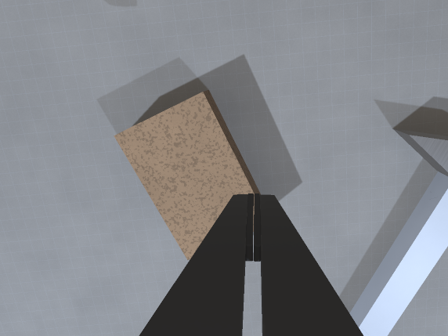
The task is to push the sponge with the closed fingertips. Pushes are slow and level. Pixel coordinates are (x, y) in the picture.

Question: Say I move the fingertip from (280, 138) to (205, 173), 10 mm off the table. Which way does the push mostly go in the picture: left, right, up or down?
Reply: left

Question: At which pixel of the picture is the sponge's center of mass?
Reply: (198, 175)

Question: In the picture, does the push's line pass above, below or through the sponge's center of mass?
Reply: Through it

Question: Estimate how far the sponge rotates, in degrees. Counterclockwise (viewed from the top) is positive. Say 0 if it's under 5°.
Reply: 0
